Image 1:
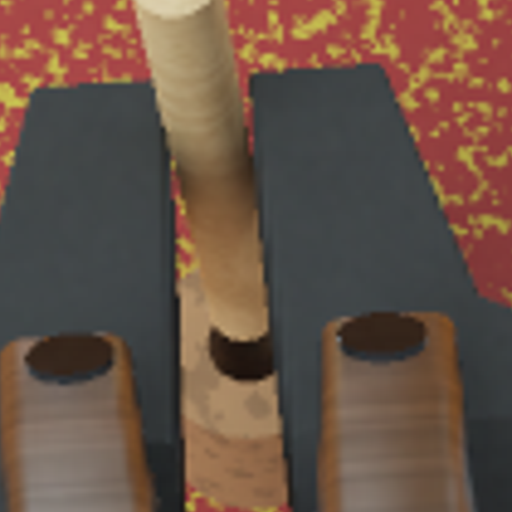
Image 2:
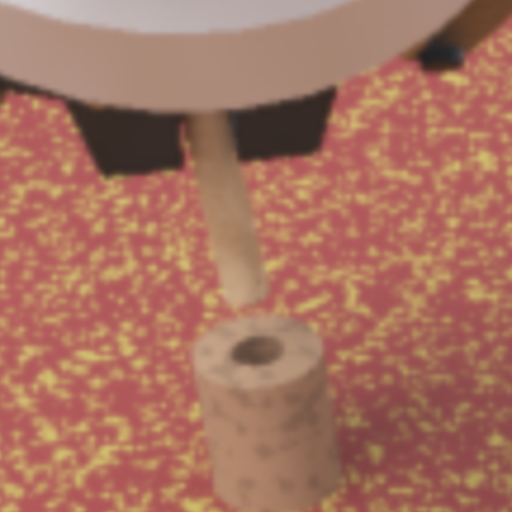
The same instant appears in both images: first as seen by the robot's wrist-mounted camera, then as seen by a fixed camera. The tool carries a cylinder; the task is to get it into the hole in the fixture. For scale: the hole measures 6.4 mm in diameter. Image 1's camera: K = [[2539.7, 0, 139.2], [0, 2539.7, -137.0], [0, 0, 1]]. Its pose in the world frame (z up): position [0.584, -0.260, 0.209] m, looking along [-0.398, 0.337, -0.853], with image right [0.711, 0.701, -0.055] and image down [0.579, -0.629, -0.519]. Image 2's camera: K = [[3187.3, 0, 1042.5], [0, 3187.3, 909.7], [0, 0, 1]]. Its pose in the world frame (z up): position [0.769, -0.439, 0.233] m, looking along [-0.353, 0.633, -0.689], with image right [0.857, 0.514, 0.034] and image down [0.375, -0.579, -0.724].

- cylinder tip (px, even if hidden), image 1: (245, 310)
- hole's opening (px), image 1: (248, 343)
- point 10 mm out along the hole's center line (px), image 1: (245, 296)
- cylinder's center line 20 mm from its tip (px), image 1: (220, 197)
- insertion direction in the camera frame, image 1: [0.05, 0.52, 0.85]
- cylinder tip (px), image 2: (248, 297)
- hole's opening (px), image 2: (257, 350)
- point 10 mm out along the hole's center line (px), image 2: (246, 278)
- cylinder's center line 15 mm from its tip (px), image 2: (221, 182)
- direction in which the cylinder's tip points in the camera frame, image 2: [0.04, 0.73, 0.68]
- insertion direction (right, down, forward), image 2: [-0.03, 0.72, 0.69]
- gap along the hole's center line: 7.5 mm
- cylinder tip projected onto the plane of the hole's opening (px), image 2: (256, 351)
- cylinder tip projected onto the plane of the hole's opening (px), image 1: (246, 345)
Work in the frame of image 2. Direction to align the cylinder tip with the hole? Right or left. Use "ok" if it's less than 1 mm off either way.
ok
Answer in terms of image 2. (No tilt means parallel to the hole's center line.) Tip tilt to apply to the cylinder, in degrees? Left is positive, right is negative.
+4°
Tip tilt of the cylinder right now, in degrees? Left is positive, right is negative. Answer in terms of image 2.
-4°
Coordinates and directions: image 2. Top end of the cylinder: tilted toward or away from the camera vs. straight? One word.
away
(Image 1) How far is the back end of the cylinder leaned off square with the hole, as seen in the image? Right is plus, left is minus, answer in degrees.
-4°
